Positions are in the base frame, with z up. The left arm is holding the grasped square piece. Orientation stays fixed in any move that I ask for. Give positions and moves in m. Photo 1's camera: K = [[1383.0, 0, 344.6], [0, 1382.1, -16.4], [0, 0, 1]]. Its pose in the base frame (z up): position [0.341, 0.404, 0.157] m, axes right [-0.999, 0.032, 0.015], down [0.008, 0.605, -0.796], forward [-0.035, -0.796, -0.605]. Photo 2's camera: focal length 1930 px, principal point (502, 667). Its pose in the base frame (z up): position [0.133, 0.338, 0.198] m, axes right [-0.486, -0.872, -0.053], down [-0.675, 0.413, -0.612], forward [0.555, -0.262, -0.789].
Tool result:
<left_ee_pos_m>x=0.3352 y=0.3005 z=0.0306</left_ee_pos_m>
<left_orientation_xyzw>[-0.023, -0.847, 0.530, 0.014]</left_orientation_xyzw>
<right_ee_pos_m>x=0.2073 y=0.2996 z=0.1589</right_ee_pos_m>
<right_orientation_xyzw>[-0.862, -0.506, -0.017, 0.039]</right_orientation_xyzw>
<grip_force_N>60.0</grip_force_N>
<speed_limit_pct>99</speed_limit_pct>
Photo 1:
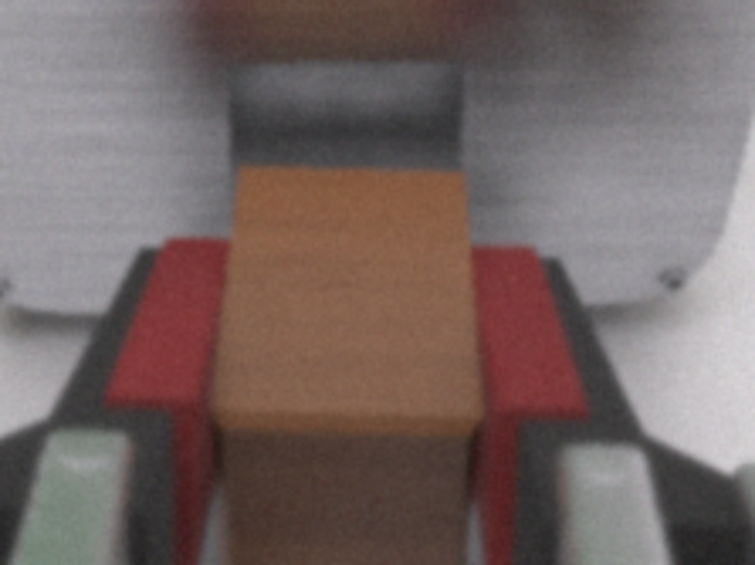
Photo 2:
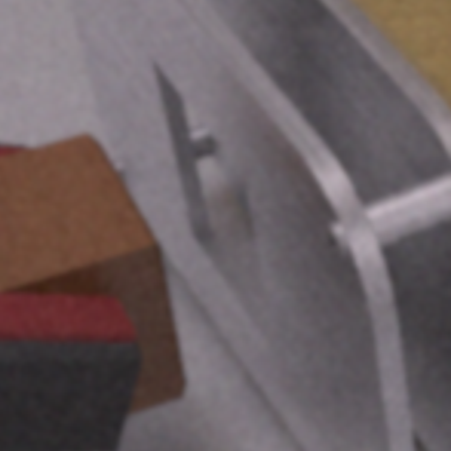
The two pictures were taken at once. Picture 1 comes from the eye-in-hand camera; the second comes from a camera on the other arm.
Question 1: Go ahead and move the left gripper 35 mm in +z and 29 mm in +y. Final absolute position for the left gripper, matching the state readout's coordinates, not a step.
x=0.3352 y=0.3295 z=0.0656
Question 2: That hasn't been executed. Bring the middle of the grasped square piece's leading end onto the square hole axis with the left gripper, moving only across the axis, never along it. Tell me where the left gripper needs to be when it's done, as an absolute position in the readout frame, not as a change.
x=0.3354 y=0.3005 z=0.0346
